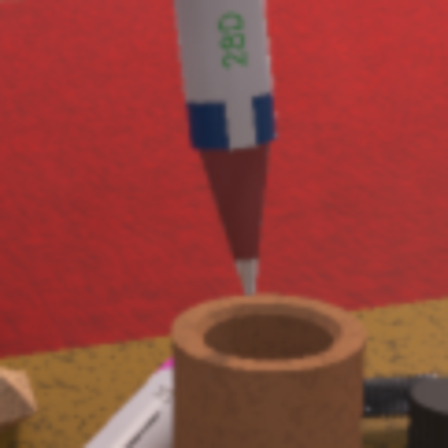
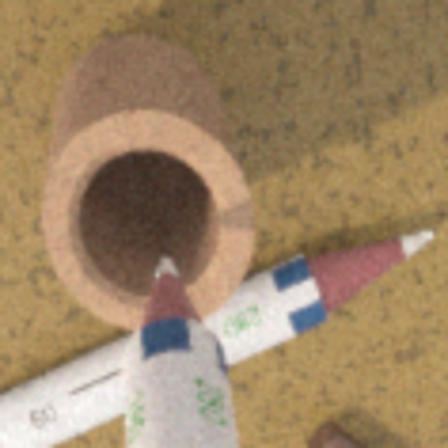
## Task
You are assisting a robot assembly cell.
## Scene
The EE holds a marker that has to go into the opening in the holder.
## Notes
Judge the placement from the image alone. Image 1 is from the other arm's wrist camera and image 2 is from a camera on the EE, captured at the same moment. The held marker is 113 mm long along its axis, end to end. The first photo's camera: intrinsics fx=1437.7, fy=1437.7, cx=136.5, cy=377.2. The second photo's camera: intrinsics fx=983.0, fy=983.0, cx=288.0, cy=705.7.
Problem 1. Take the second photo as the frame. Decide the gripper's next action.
Swing the marker's rear end 9.3 degrees toward the viewer, pivoting on its leading end. Then guide it straight in.
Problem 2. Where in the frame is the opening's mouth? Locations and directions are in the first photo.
(268, 330)
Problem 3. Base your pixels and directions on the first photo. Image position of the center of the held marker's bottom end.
(249, 295)
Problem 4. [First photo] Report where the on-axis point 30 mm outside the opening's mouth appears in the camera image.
(272, 158)
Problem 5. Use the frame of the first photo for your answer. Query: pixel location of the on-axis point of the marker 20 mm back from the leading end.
(237, 177)
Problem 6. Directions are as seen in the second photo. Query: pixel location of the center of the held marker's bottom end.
(165, 261)
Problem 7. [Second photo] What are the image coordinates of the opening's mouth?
(150, 230)
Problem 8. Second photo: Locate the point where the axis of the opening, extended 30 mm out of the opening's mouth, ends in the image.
(157, 309)
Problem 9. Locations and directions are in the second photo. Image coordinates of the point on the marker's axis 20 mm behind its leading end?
(172, 338)
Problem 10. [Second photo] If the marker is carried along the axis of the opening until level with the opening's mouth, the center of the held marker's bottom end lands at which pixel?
(163, 246)
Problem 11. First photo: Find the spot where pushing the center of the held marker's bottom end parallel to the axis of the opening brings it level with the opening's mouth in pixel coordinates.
(249, 329)
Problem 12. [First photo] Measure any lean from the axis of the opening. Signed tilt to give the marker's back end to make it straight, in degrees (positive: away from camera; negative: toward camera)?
-6.3°
